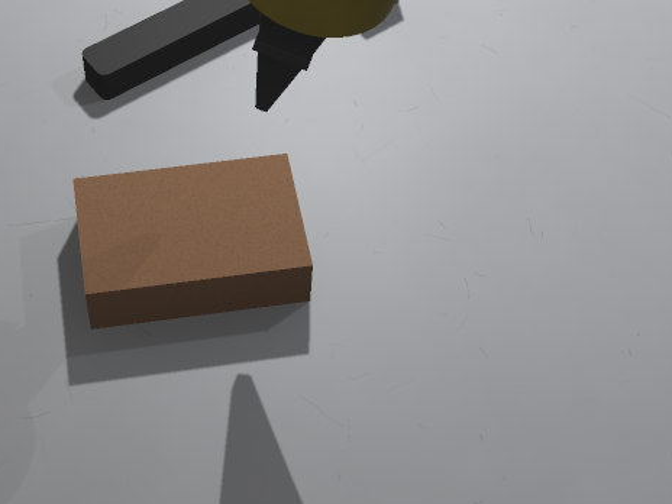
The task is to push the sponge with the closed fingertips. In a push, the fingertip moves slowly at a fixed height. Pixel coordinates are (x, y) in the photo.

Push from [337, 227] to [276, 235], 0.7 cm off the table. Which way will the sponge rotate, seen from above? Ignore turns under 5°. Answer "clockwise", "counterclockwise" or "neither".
neither
